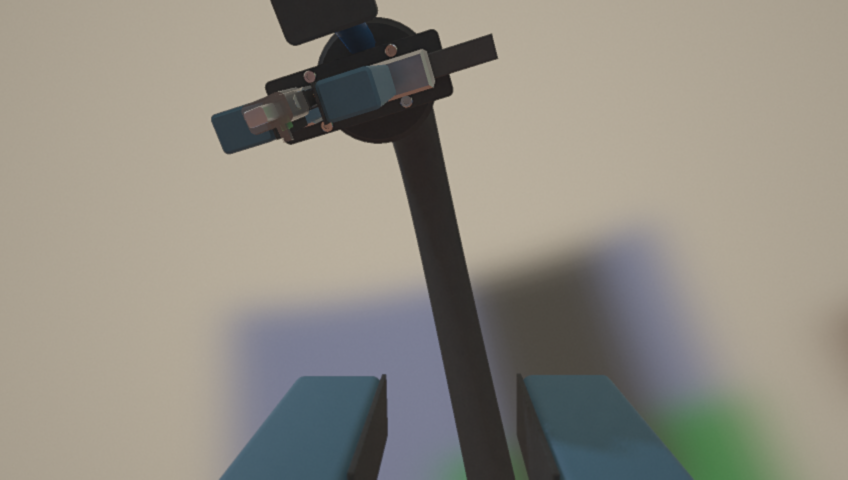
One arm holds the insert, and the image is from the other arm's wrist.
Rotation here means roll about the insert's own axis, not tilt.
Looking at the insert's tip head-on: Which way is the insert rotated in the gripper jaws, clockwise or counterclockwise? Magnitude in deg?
Counterclockwise, 4.2°

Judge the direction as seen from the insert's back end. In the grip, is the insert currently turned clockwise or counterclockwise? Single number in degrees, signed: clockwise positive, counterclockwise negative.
4.2
